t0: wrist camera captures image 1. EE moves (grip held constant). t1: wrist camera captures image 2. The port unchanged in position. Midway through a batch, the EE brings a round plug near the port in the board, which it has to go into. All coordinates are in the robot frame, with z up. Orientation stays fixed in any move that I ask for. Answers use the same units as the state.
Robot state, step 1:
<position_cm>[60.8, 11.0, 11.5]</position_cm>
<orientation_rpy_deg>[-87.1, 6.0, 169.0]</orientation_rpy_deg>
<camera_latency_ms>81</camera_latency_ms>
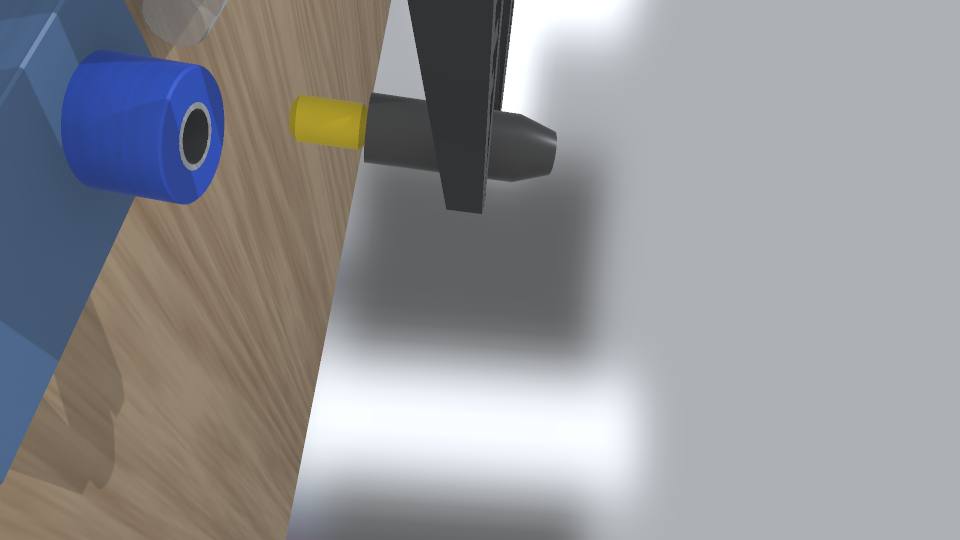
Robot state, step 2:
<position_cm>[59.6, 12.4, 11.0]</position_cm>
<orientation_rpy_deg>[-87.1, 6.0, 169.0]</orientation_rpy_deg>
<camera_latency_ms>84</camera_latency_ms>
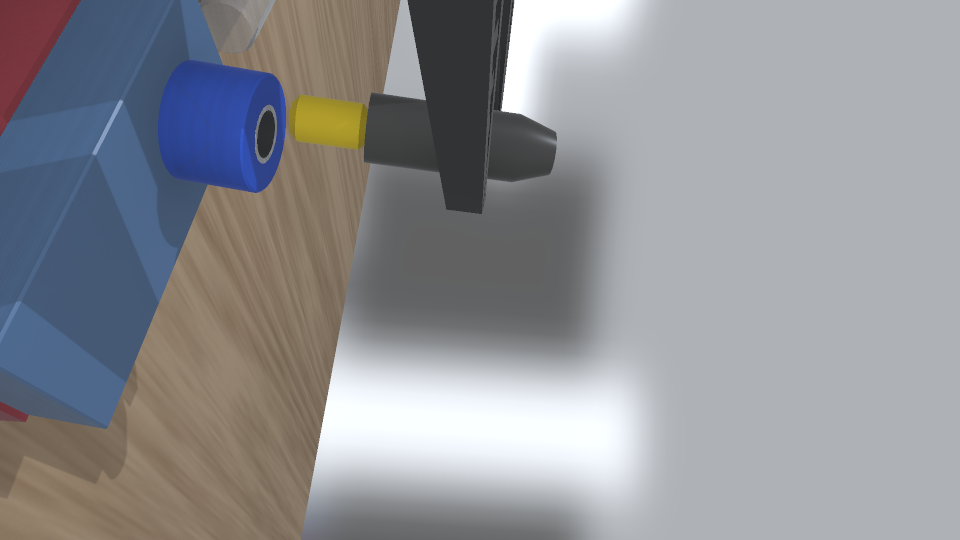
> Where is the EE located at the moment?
[59.6, 12.4, 11.0]

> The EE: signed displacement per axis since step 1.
[-1.2, 1.4, -0.5]

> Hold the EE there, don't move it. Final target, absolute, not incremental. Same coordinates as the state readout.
[59.6, 12.4, 11.0]

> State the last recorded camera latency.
84 ms
